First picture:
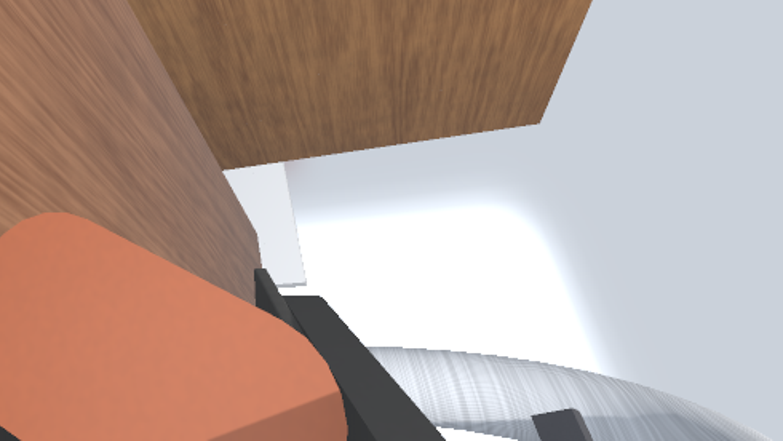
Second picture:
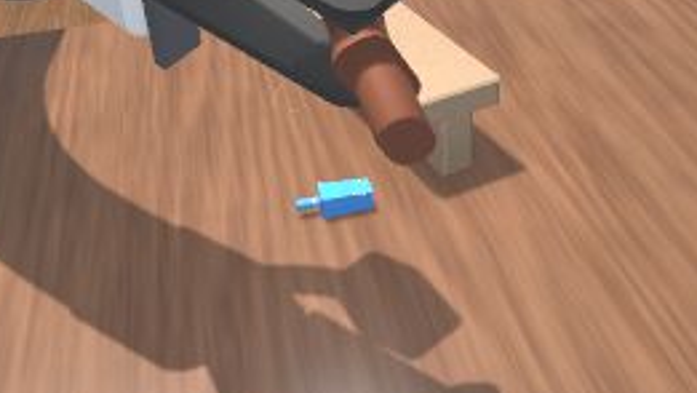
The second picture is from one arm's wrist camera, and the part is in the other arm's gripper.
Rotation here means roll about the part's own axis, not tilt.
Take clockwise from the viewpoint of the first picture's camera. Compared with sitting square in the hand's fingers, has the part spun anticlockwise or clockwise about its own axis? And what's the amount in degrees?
clockwise, 29°

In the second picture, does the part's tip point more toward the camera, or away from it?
toward

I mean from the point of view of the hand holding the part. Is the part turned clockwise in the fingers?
yes

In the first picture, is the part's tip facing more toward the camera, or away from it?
away
